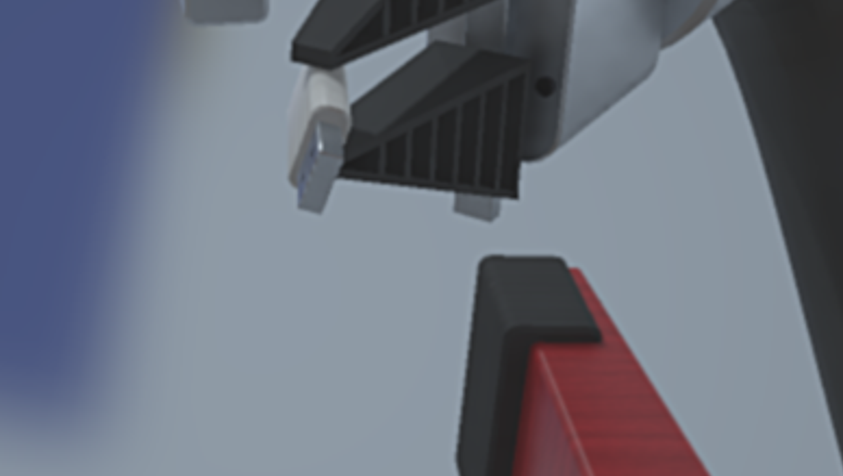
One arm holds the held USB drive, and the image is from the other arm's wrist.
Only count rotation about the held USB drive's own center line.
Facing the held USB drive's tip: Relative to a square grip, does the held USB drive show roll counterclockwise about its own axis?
no
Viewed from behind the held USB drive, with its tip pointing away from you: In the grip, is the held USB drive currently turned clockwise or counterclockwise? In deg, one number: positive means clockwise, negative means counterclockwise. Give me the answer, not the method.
-18
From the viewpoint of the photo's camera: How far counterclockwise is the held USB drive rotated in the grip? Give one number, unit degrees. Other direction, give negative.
-18
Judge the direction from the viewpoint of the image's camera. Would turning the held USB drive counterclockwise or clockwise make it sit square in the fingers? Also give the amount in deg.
counterclockwise, 18°
